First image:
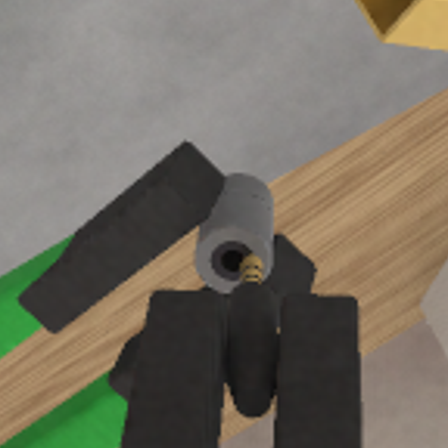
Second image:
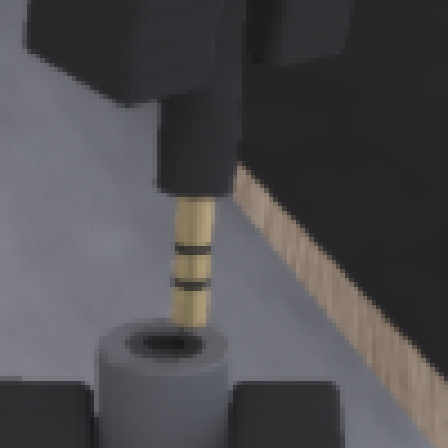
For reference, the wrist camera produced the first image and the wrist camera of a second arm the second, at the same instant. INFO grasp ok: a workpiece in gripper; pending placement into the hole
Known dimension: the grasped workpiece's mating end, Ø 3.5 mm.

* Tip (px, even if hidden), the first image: [252, 263]
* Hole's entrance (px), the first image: [232, 260]
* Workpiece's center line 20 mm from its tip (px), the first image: [252, 320]
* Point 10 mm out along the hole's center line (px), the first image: [229, 288]
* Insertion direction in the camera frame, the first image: [0.01, -0.33, 0.95]
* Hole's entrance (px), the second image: [165, 344]
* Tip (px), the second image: [188, 325]
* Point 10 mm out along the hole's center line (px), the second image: [167, 246]
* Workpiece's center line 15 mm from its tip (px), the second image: [196, 177]
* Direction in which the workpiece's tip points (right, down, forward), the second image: [-0.05, 0.97, 0.25]
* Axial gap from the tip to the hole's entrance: 1 mm
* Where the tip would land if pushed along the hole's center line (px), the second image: [188, 334]
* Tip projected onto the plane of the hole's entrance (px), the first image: [252, 260]

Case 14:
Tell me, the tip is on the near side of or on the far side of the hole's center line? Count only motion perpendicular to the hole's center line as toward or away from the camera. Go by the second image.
Far side

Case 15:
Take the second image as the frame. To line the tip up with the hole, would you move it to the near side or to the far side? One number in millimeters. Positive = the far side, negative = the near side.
-2

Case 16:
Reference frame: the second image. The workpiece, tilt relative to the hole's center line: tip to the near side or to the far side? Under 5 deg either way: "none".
none

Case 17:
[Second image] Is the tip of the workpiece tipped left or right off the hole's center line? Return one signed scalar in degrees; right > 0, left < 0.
-1

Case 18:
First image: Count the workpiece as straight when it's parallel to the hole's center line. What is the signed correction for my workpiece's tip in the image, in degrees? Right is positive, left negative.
2°

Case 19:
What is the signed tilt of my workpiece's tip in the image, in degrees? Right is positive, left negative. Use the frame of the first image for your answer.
-2°
